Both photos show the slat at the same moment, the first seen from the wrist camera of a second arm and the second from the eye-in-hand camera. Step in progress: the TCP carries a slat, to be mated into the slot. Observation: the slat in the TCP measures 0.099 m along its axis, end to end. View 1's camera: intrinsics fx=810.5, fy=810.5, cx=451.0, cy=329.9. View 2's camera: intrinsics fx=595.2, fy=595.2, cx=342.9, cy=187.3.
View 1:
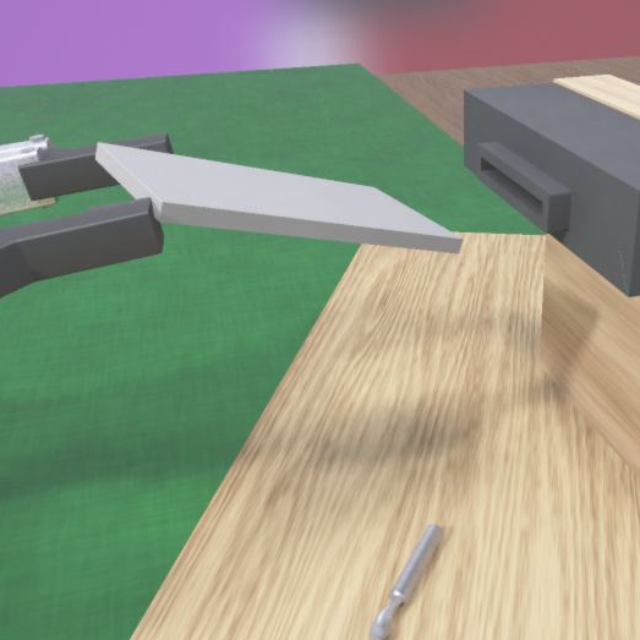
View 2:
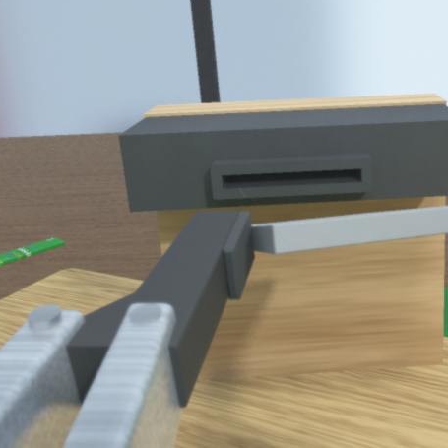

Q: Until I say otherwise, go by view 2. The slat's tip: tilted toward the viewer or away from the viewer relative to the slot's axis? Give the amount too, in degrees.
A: 22 deg away

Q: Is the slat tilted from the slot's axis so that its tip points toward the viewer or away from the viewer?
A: Away

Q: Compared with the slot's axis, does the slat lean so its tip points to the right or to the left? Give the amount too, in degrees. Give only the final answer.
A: 13 deg left

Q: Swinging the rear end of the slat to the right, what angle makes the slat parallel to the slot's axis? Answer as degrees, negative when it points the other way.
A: -13

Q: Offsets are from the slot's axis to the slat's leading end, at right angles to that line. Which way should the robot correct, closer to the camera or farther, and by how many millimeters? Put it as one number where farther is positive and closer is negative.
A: -7.4 mm

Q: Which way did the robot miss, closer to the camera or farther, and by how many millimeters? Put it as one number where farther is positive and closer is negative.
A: +7.4 mm

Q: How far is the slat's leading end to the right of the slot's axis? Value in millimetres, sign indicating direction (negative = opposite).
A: 2.1

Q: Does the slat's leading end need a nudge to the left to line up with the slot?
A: Yes
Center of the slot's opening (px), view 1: (509, 185)
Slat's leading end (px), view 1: (414, 218)
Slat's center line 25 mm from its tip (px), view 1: (354, 210)
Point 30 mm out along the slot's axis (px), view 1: (429, 194)
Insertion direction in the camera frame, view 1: [0.94, -0.16, 0.29]
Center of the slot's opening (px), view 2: (292, 178)
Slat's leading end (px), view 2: (293, 228)
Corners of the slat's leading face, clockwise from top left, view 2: (211, 228), (366, 213), (368, 227), (213, 244)
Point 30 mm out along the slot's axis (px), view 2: (289, 201)
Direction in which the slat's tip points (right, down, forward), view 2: [-0.32, 0.07, 0.95]
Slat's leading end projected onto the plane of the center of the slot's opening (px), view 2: (295, 196)
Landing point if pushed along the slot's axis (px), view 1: (509, 206)

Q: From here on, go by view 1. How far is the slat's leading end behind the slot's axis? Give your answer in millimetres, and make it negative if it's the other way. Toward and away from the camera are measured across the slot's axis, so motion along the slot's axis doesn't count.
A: 1.8

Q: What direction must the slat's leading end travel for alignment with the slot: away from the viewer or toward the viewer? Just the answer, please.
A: Toward
